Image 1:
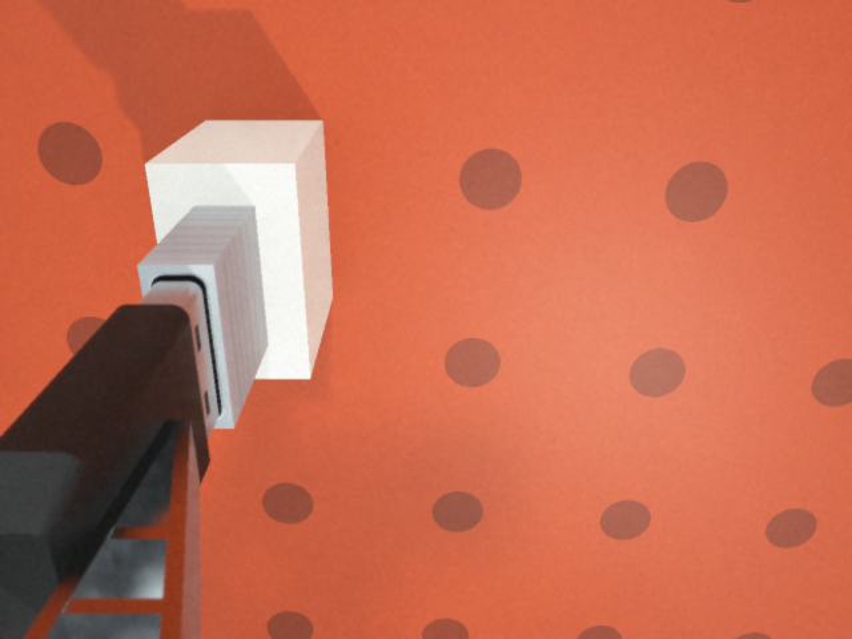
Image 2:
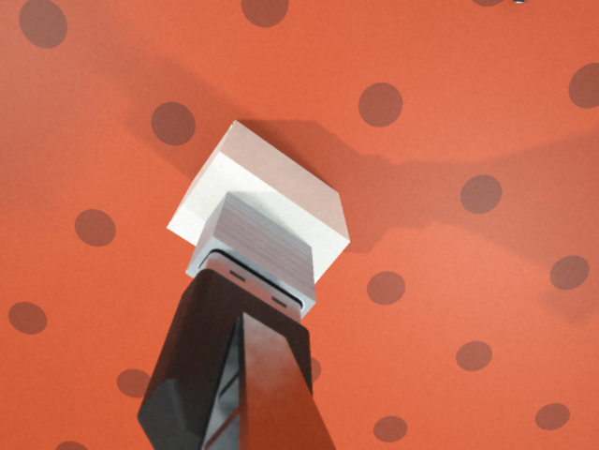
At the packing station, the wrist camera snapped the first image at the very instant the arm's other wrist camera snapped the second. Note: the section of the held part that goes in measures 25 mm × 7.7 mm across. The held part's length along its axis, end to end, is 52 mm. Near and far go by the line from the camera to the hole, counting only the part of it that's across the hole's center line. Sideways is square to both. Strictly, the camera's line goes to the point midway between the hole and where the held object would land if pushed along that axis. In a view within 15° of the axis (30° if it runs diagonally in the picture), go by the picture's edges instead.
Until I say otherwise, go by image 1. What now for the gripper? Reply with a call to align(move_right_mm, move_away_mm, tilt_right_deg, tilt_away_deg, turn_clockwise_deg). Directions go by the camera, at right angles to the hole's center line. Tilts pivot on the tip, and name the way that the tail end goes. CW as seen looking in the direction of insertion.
align(-0.2, -0.1, 0, 0, 0)
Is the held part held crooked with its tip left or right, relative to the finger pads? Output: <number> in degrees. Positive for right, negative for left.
0
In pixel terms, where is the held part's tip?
(186, 355)
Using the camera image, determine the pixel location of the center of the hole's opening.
(188, 350)
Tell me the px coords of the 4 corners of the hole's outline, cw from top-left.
(149, 275), (204, 275), (223, 420), (173, 420)
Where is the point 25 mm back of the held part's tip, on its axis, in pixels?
(129, 447)
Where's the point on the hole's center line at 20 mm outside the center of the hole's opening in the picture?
(145, 420)
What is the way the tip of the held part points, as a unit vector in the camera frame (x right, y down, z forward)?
[0.00, -0.42, 0.91]
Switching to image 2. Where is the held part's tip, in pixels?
(250, 290)
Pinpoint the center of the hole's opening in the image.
(251, 287)
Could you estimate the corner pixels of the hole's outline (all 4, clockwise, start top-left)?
(214, 245), (306, 303), (286, 328), (194, 271)
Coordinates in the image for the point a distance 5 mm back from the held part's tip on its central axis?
(248, 301)
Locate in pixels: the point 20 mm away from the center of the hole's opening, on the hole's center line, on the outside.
(244, 338)
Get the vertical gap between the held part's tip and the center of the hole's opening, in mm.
1.2 mm
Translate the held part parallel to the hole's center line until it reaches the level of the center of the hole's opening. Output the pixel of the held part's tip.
(250, 287)
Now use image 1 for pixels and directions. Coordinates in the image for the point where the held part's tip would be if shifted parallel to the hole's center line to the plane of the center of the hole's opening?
(188, 352)
